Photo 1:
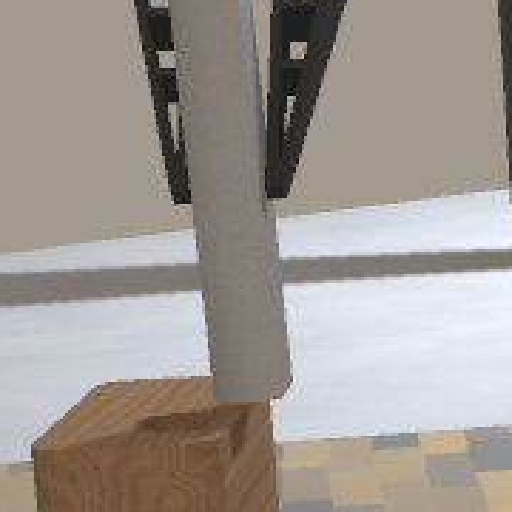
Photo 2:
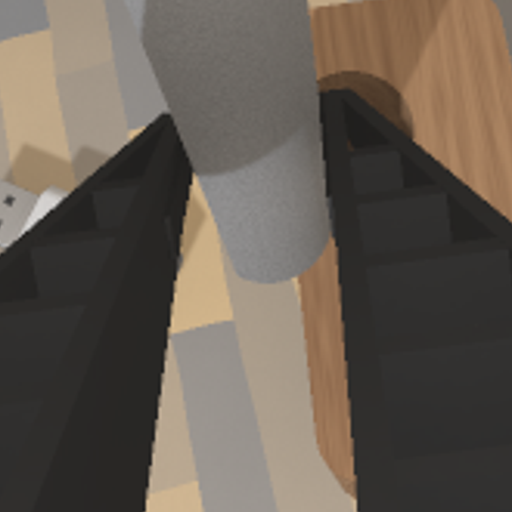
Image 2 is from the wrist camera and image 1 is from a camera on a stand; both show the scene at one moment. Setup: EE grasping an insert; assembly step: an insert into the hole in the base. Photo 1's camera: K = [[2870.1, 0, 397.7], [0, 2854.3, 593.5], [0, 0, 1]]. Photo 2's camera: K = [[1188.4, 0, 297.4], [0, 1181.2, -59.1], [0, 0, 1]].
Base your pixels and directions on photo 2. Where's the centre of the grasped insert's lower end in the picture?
(268, 219)
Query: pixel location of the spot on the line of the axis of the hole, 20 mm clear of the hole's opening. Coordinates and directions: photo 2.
(344, 85)
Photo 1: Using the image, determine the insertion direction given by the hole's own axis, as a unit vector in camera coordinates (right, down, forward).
[0.07, 0.97, 0.25]
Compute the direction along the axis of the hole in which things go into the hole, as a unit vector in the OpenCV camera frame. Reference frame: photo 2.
[0.08, 0.48, 0.88]
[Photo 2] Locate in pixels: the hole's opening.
(350, 129)
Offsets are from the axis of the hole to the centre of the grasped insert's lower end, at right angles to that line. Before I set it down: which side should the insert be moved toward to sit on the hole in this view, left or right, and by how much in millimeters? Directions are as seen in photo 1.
Left, 17.0 millimeters
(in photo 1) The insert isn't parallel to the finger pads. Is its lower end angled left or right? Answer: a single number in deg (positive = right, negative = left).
1
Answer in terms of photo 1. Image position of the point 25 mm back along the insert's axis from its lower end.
(248, 276)
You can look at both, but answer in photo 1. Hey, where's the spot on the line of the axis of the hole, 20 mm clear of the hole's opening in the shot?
(174, 327)
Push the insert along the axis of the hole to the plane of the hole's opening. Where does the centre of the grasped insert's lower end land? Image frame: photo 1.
(262, 405)
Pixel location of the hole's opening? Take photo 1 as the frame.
(182, 421)
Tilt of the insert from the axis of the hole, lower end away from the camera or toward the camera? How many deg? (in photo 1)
Away, 1°
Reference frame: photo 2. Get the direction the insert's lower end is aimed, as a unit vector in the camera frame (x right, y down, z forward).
[0.06, 0.50, 0.86]
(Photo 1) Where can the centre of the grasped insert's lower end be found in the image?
(261, 391)
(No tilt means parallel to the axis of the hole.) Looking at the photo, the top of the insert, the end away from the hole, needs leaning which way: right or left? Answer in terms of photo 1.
right
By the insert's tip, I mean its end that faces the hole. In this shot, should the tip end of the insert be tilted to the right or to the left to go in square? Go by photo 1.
It should be tilted to the left.
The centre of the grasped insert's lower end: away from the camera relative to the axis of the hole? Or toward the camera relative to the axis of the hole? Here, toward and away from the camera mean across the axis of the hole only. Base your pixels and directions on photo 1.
Away
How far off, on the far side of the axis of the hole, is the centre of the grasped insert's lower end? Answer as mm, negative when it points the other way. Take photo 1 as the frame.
11.2
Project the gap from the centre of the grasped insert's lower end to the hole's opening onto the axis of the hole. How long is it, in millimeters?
3.0 mm
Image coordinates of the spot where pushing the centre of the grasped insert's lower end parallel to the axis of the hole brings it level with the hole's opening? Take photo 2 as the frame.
(270, 224)
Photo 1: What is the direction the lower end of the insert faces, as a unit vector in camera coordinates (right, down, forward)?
[0.09, 0.96, 0.27]
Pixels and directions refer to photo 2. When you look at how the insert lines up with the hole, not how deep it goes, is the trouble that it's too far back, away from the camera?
No
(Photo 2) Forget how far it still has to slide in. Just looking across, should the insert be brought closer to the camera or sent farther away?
farther away
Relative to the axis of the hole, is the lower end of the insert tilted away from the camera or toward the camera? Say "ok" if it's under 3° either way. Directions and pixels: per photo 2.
ok
